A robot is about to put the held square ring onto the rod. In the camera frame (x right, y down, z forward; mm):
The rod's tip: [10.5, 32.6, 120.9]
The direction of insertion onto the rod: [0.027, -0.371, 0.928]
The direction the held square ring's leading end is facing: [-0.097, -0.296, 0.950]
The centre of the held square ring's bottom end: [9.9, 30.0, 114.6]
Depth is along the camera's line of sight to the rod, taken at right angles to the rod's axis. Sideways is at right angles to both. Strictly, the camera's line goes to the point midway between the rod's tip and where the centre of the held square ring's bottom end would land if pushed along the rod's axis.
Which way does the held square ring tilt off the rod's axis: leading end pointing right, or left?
left
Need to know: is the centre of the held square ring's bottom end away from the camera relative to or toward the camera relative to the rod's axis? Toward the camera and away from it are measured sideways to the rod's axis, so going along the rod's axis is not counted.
toward
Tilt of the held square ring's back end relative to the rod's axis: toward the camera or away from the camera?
toward
